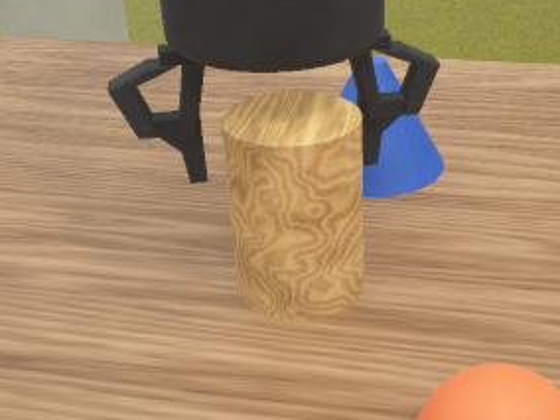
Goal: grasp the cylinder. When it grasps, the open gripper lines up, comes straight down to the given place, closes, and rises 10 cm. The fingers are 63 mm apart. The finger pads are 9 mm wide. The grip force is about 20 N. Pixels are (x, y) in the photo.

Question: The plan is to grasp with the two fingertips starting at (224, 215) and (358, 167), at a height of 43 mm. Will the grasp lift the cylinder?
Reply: Yes.
